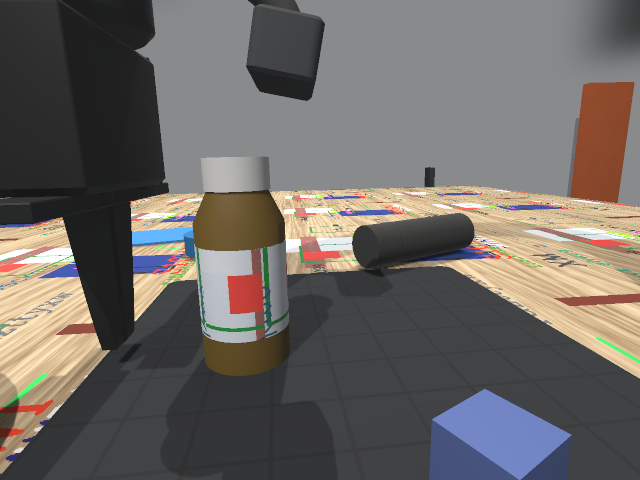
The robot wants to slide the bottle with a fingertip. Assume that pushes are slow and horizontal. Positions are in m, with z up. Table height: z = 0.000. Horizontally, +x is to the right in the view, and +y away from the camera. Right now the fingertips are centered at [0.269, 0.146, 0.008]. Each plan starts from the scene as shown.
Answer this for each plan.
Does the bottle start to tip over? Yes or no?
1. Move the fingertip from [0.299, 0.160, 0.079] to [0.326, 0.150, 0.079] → Yes
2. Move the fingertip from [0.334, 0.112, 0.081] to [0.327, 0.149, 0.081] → Yes
